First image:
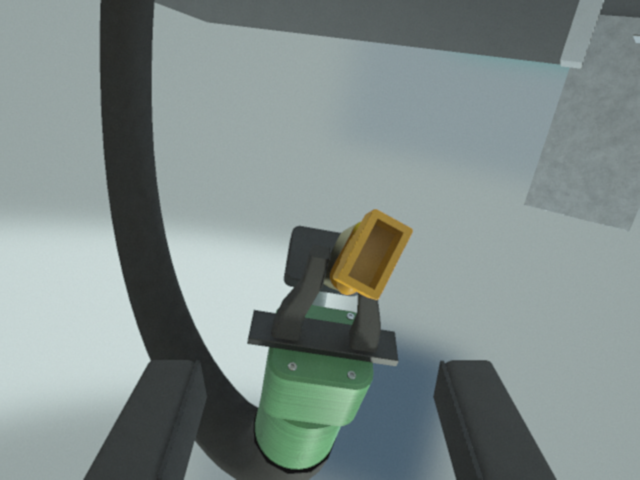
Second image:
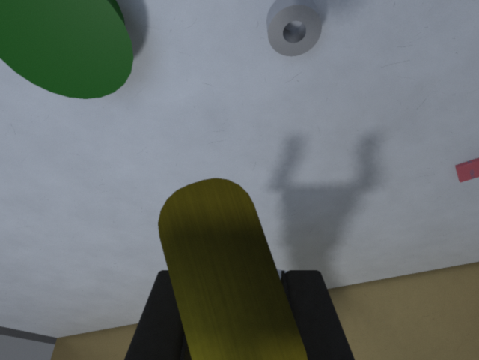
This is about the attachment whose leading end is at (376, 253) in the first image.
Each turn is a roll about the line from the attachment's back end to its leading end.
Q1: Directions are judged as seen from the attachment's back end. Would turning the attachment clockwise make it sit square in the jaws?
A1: yes
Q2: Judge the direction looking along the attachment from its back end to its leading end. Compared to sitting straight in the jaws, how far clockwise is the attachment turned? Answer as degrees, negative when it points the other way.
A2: -19
